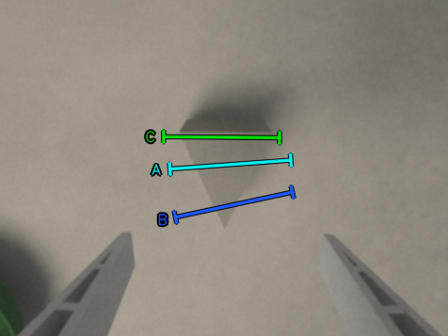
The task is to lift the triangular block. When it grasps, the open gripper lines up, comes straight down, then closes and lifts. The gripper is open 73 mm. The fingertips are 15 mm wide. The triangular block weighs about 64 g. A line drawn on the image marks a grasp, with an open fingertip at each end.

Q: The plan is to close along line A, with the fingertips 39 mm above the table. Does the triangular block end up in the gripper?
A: Yes.
